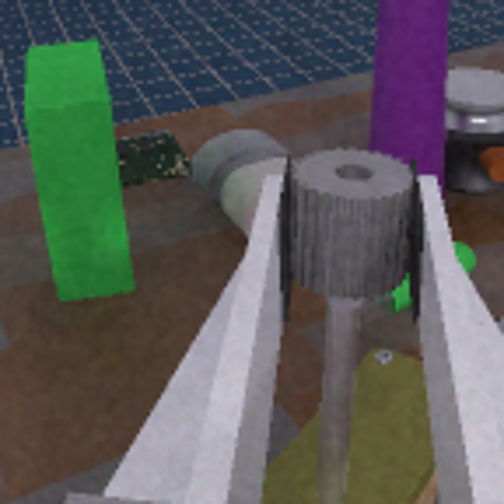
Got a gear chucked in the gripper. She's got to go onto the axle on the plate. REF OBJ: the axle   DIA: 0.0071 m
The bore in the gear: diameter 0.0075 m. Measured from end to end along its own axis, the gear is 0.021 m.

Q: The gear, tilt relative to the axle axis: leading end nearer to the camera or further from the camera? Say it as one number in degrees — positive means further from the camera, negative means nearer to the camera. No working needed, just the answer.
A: 0
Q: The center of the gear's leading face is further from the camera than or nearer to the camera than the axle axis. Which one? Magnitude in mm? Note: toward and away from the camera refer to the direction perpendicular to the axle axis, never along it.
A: nearer, 0.1 mm
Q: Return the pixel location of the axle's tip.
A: (344, 300)
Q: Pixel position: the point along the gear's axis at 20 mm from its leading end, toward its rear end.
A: (353, 178)
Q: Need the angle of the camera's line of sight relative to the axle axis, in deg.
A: 57°
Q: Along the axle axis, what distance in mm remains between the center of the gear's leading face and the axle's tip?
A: 8.0 mm
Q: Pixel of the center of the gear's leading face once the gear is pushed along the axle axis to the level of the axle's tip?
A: (344, 301)
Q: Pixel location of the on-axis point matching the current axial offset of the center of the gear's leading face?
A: (347, 267)
